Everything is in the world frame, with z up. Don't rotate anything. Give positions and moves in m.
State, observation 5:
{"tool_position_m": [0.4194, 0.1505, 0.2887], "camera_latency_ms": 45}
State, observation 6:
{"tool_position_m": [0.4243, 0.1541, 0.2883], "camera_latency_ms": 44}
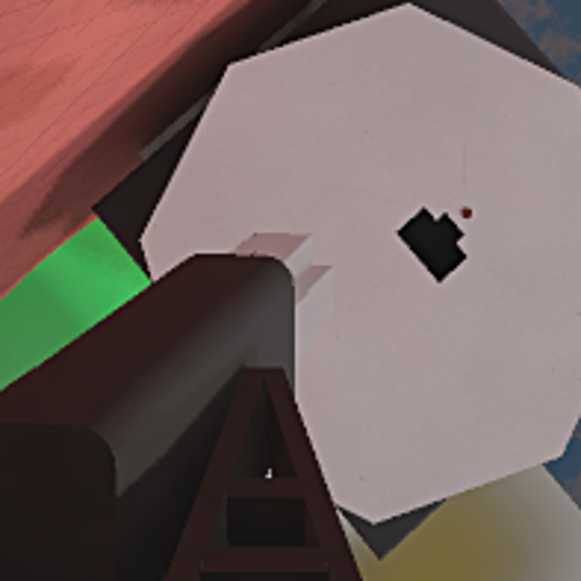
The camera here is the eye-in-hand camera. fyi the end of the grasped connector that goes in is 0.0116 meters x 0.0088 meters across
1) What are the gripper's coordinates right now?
[0.4243, 0.1541, 0.2883]
